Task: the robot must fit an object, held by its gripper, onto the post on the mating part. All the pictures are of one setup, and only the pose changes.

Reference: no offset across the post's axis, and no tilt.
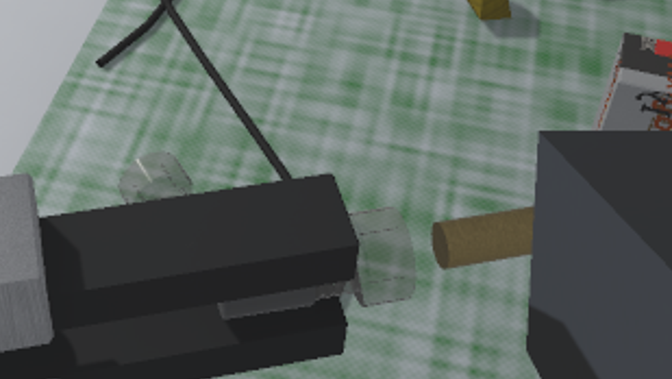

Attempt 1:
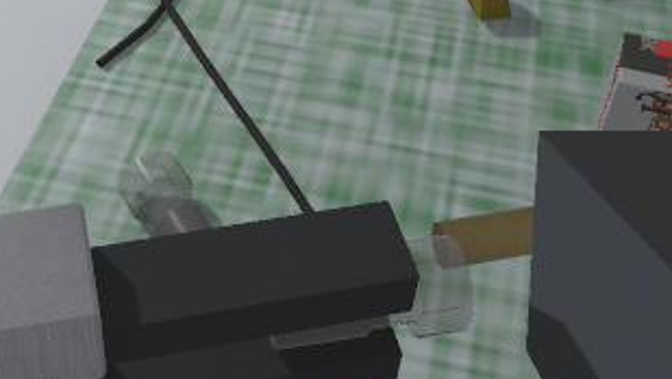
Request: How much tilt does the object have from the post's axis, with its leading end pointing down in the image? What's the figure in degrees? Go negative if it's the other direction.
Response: 0.8

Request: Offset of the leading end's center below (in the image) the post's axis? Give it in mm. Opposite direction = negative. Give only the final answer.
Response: 9

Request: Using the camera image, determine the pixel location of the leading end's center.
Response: x=454, y=282

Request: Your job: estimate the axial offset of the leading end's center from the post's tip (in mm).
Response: 0

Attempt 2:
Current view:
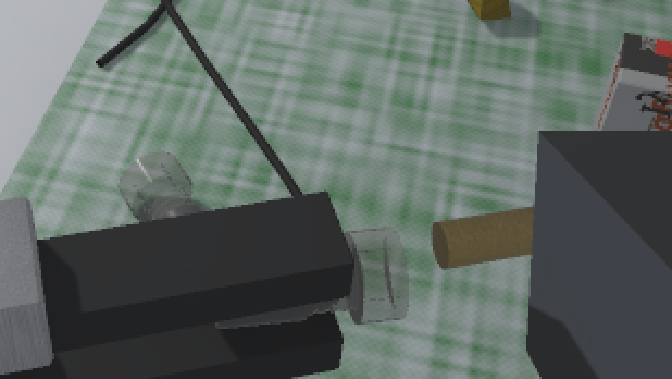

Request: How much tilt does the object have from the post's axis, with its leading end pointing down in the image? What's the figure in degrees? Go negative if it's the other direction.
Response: 3.0

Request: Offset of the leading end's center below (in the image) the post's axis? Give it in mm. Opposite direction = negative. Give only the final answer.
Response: 5

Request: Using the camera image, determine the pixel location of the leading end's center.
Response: x=395, y=272

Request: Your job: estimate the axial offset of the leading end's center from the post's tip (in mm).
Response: 11

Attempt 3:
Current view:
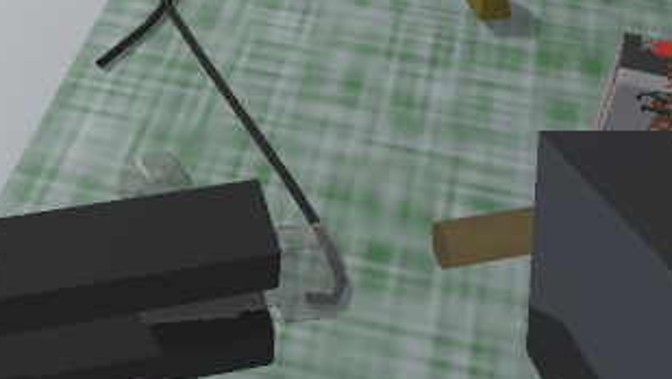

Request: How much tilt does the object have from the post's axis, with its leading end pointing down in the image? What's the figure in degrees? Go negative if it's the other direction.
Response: 4.5

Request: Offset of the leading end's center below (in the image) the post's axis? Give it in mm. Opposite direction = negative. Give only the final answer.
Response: 1

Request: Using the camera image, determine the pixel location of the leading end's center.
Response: x=328, y=270

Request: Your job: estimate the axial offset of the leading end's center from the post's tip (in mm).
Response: 28

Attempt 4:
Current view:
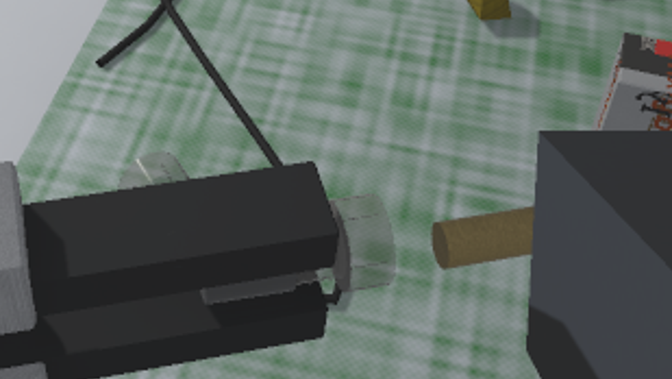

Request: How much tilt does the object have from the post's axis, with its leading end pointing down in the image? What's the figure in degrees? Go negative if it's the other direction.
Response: 0.0

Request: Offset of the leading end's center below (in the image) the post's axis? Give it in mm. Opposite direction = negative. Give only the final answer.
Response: -4

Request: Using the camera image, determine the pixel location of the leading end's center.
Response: x=380, y=238

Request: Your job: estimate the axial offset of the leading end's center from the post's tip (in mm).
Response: 13

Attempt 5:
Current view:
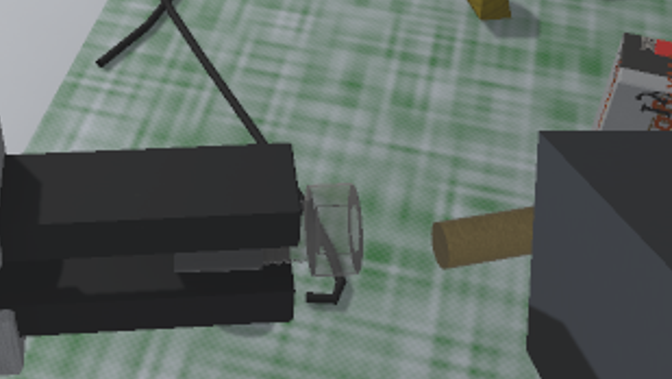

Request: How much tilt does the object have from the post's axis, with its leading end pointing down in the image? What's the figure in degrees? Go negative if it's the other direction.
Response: 6.3

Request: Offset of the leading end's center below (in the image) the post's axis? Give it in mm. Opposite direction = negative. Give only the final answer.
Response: -7

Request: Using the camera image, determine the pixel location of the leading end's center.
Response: x=355, y=228

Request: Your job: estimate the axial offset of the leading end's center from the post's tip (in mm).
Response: 19
